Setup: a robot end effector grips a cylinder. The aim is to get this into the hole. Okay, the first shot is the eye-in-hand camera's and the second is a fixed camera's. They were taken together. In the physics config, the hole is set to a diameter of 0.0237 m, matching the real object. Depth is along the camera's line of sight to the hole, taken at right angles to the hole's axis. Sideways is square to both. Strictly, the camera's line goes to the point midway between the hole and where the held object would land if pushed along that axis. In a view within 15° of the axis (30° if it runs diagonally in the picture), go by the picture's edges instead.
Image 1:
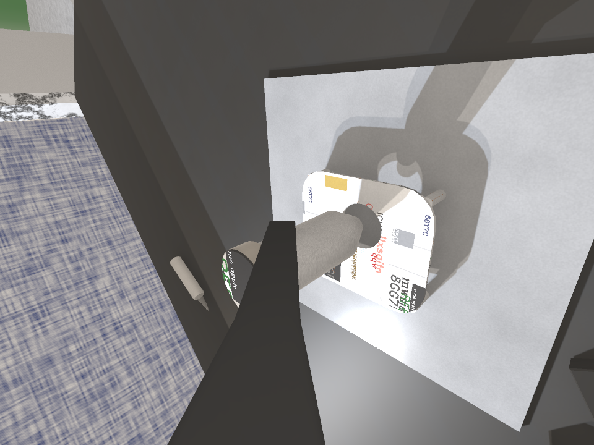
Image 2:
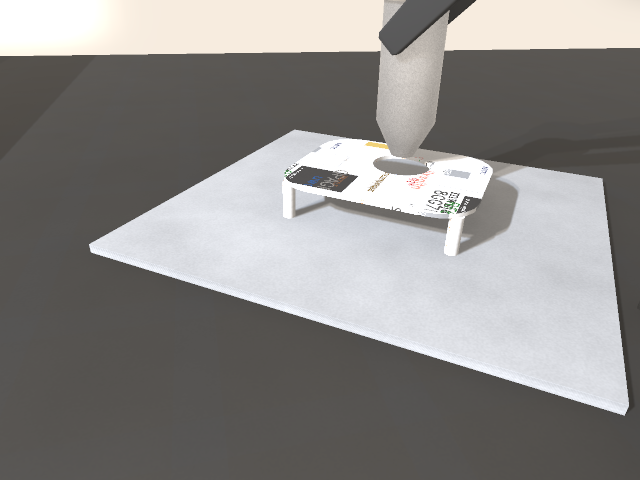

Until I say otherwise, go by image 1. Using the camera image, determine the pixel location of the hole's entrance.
[360, 226]
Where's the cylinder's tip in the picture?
[354, 225]
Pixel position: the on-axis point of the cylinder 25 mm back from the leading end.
[321, 243]
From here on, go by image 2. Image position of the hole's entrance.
[401, 164]
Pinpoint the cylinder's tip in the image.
[402, 153]
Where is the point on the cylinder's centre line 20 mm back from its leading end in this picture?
[406, 105]
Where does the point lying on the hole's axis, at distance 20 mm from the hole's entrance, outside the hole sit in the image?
[406, 116]
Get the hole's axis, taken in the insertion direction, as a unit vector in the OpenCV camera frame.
[-0.02, 0.88, 0.48]
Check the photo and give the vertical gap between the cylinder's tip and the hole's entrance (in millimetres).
4.1
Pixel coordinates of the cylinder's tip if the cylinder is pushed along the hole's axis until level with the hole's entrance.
[401, 163]
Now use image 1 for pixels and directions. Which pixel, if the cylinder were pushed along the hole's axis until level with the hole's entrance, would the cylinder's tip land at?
[359, 222]
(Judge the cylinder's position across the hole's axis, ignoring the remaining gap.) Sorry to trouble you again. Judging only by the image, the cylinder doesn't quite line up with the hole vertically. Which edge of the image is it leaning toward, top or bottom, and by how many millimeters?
Top, 1.8 mm
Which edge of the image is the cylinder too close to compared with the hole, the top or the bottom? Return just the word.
top
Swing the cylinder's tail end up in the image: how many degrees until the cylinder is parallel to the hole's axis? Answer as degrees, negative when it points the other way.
1
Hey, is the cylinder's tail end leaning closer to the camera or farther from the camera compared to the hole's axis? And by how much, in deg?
1° farther
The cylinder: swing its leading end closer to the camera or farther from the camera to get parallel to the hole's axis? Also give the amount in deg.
1° farther
